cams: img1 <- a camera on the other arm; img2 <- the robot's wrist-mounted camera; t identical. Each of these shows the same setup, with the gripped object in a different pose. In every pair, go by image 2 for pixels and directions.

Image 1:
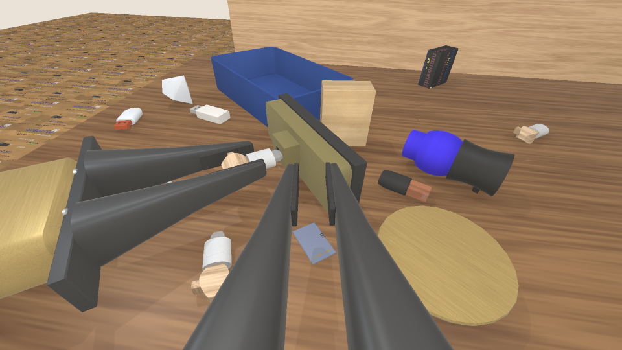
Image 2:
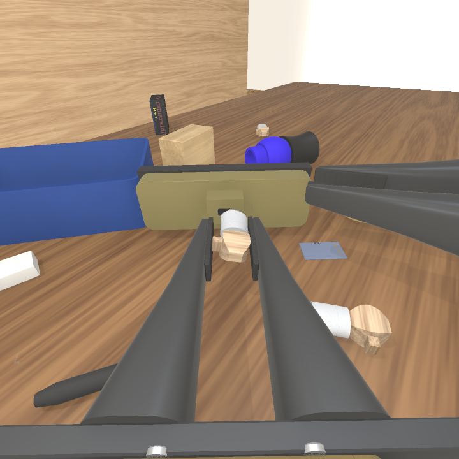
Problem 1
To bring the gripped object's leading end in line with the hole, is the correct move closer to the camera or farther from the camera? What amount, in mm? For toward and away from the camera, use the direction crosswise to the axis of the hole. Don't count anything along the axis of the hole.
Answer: 0.6 mm farther

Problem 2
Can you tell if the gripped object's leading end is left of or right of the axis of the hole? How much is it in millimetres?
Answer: 5.1 mm right

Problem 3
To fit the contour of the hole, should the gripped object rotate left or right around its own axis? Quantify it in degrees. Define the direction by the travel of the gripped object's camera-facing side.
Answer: 10° left

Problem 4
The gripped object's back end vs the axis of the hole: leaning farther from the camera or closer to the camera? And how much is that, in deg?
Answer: 0°

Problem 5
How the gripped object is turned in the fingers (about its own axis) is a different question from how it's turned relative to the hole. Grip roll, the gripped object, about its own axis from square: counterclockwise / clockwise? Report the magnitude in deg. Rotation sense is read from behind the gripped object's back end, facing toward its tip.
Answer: 10° clockwise

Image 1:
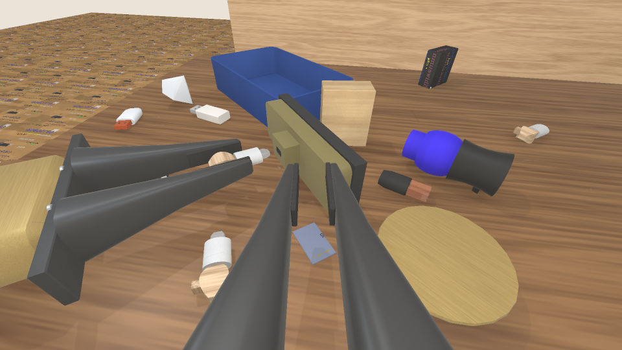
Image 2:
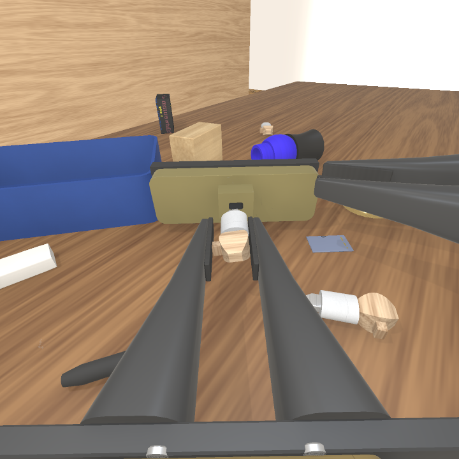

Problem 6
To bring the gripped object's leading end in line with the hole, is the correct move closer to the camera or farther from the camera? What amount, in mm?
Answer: 0.6 mm farther

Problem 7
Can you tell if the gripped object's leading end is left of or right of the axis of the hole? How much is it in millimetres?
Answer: 1.6 mm left

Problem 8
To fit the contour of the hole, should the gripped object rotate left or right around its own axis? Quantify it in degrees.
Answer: 8° right

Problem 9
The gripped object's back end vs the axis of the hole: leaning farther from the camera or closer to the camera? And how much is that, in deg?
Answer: 0°

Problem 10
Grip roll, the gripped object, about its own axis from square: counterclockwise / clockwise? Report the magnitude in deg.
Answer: 8° counterclockwise

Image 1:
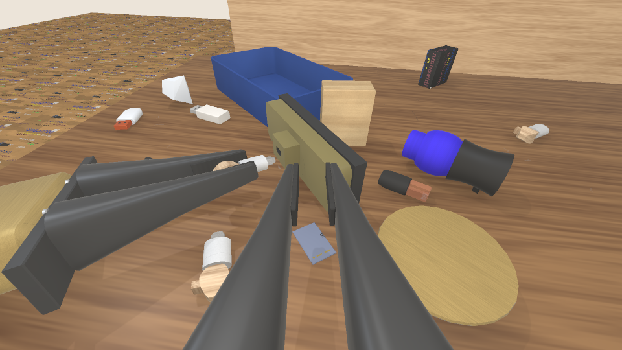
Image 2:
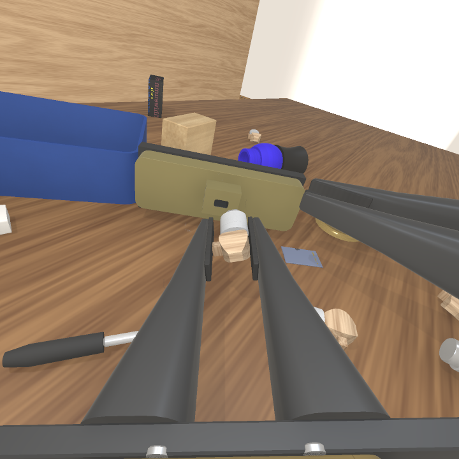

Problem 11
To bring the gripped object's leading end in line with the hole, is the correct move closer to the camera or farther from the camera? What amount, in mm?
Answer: 1.7 mm closer

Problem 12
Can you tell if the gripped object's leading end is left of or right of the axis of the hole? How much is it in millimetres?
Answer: 7.1 mm right

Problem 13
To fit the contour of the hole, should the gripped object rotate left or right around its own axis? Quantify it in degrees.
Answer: 22° right

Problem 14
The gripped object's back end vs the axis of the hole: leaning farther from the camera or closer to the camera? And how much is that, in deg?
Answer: 0°

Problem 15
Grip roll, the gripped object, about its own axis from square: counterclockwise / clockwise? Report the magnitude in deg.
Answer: 9° counterclockwise
